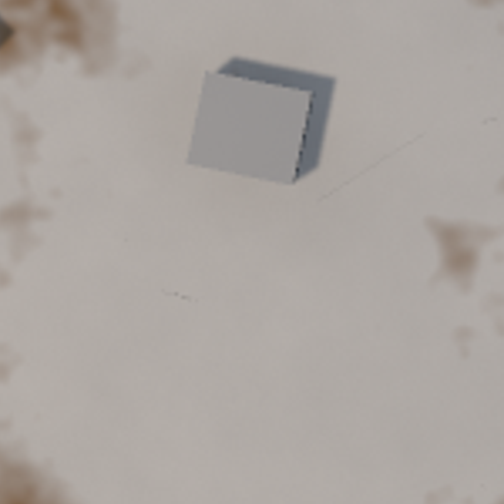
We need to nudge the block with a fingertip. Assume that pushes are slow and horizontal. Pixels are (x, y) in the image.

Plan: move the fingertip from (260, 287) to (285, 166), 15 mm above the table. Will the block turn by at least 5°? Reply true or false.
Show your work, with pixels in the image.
In the image, it goes mostly up.
The center of mass is at (252, 127).
The push's line passes right of the center of mass.
Pushing up, right of the center of mass, turns it counterclockwise.
Answer: true
